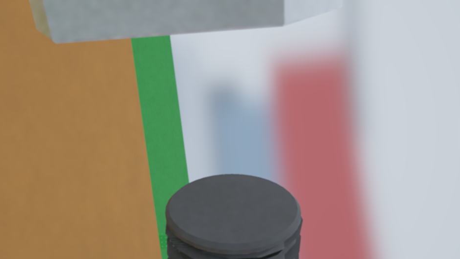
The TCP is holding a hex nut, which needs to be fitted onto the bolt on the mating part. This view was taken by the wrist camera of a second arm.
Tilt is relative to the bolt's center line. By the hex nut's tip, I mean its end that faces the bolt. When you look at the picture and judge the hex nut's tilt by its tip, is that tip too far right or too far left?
The tip is too far right.
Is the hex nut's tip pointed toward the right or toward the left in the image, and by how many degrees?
Toward the right, 4°
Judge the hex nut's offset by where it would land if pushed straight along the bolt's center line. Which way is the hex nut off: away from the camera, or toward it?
away
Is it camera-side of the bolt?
No.
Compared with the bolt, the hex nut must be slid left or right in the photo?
Right
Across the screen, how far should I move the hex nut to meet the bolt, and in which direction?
7 mm to the right
